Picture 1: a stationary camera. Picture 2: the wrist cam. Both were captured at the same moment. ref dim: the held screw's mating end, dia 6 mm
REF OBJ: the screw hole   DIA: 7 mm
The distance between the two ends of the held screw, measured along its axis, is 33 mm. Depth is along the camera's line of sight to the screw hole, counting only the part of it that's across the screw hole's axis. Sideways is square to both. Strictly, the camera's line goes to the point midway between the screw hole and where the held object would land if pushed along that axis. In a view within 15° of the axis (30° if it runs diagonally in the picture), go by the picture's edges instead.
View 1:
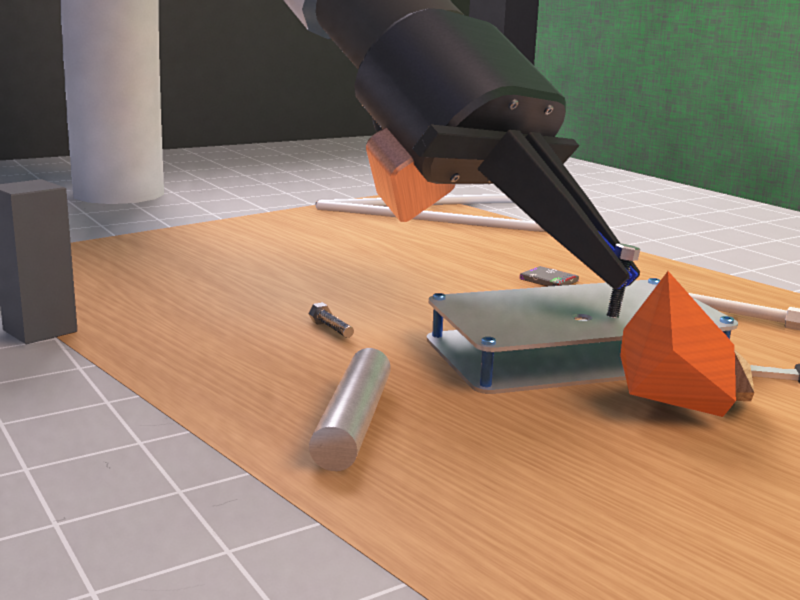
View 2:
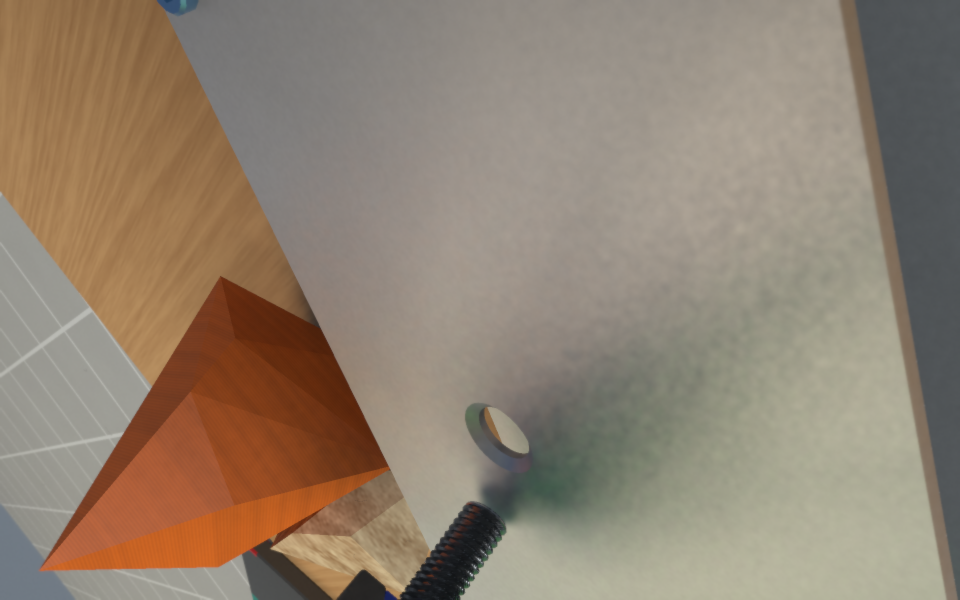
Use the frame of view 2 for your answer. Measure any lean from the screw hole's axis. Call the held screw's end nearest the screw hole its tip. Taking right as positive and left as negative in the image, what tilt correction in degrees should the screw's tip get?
8°

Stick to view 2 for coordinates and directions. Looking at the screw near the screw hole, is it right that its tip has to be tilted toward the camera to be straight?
No

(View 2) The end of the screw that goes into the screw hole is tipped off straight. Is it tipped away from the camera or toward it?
toward

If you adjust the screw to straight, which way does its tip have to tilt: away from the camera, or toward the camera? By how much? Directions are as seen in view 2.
Away from the camera, 4 degrees

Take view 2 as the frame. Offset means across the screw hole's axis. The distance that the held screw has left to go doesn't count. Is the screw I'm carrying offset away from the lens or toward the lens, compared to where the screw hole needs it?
It's offset away from the lens.

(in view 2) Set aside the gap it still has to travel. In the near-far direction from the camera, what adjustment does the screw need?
Move it nearer the camera.

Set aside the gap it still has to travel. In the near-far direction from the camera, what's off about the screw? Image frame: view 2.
It's too far from the camera.
